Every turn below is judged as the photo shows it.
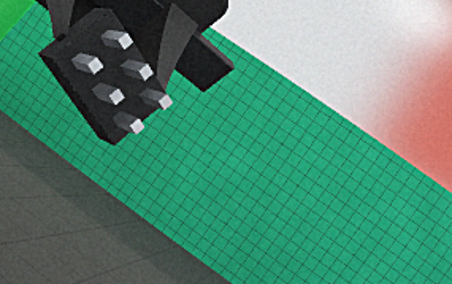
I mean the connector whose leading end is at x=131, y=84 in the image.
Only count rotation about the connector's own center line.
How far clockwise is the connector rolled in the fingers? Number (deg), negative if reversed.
+17

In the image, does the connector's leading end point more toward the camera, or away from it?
toward

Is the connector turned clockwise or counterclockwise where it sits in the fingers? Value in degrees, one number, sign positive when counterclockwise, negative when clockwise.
-17
